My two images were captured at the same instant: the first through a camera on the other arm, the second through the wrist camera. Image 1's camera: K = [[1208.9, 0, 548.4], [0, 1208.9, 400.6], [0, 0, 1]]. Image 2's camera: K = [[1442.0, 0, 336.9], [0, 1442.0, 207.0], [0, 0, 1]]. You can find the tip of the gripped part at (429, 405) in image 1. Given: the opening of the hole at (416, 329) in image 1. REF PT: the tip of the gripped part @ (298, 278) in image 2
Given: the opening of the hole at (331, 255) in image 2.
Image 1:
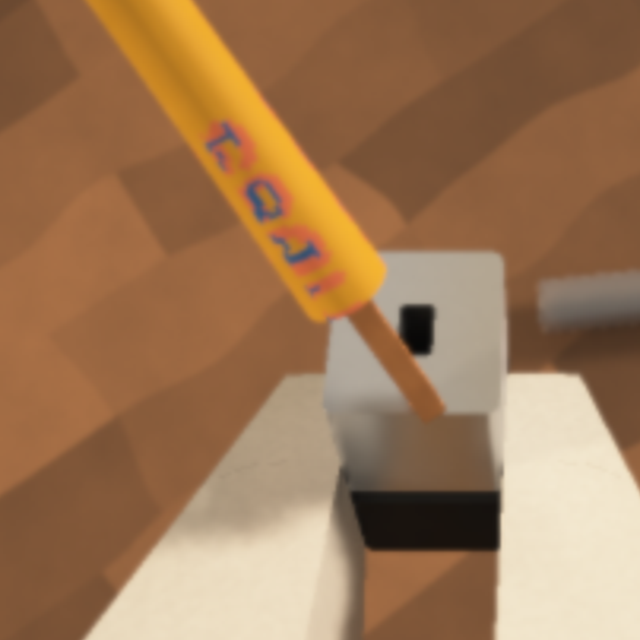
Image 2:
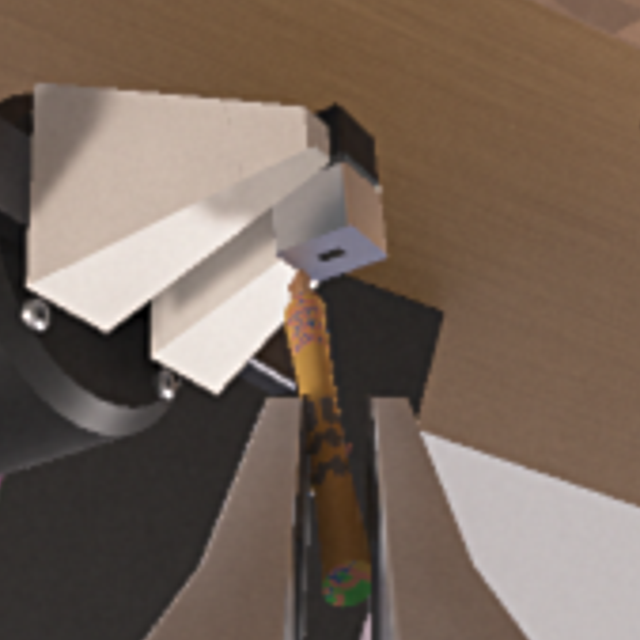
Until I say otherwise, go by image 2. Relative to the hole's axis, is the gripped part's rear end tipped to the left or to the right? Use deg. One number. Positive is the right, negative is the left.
3
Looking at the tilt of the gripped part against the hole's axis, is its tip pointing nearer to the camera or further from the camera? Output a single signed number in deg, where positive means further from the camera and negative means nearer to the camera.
32
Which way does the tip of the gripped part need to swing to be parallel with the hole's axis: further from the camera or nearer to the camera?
nearer
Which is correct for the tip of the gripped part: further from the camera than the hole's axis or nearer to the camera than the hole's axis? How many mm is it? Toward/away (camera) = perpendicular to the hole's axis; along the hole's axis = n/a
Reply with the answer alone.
4.6 mm further
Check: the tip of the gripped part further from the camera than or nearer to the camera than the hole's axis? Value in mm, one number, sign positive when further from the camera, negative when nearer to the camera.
4.6
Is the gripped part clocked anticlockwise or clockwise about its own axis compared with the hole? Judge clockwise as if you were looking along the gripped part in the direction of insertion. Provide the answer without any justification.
anticlockwise
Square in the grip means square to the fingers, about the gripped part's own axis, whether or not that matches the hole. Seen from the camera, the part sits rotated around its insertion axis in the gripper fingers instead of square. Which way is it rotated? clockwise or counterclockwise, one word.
clockwise
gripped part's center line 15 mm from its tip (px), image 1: (304, 231)
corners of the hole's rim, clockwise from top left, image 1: (401, 305), (433, 305), (430, 354), (397, 354)
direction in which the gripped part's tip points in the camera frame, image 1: [0.45, 0.70, 0.56]
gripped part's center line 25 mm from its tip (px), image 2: (312, 363)
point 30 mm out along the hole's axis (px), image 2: (347, 435)
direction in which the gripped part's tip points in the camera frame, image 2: [-0.11, -0.43, 0.89]
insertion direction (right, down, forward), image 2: [-0.08, -0.85, 0.52]
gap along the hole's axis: 1.2 mm
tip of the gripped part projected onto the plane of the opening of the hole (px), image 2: (297, 272)
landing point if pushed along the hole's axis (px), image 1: (430, 414)
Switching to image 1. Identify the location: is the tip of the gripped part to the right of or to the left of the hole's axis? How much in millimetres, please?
0.1 mm right
